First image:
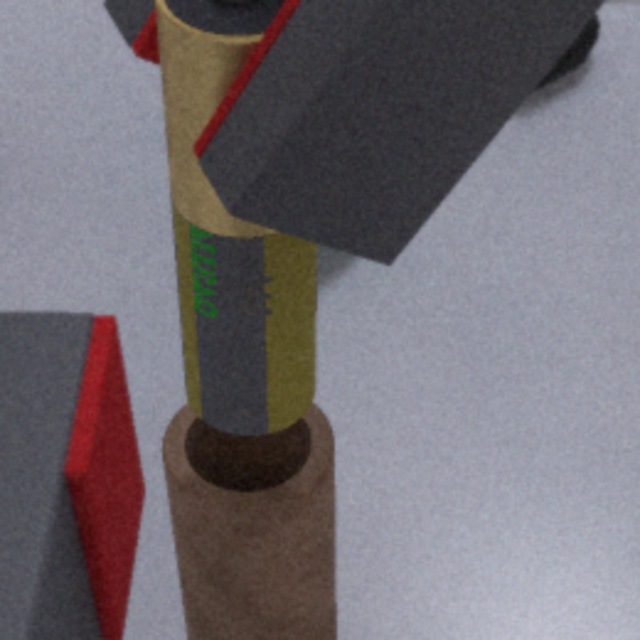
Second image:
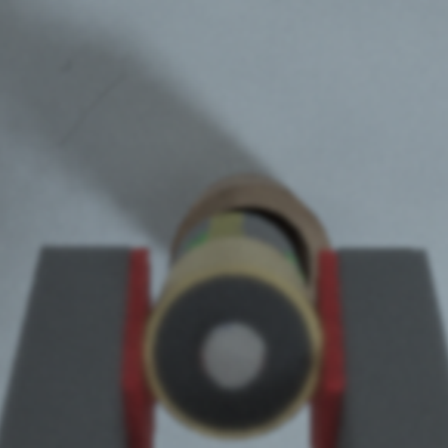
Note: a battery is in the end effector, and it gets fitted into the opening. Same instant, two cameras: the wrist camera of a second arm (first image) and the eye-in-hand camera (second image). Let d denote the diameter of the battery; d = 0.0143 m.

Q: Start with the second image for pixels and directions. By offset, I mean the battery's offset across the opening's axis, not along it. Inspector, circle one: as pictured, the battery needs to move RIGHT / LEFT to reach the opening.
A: Right
